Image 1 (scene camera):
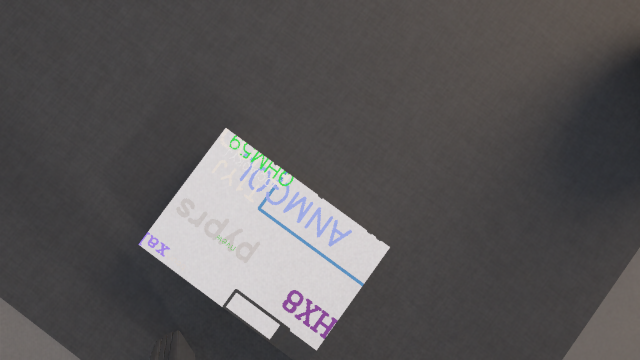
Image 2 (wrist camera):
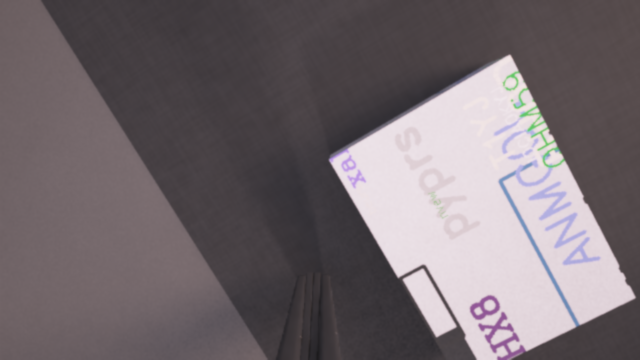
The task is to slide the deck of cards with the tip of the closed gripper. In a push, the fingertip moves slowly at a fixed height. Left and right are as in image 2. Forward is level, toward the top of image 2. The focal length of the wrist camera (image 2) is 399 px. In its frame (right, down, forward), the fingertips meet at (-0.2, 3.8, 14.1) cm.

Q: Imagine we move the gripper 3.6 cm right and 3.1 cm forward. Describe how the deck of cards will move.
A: It slides, and turns clockwise by about 20° (seen from above).

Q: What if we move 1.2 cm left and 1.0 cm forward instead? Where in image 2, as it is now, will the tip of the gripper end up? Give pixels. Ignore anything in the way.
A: (281, 259)
